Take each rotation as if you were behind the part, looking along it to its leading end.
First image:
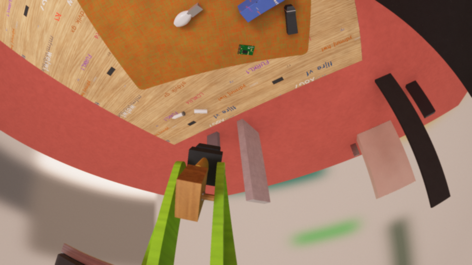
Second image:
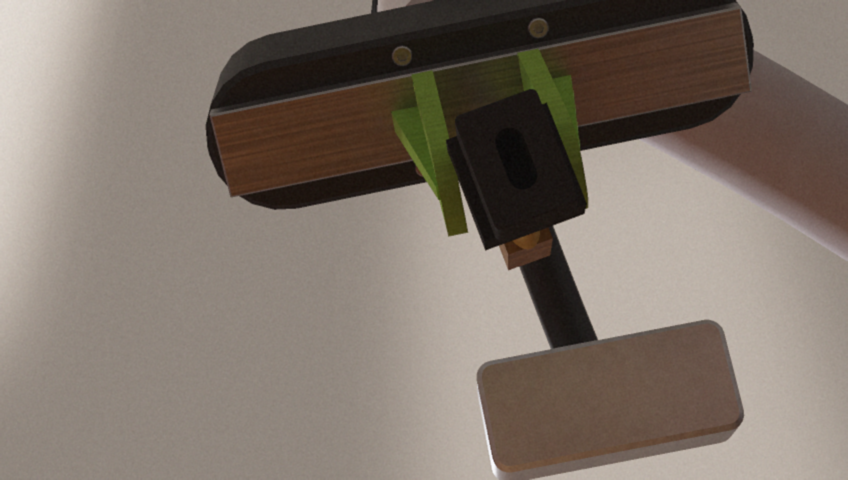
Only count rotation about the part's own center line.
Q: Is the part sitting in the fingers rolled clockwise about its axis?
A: yes
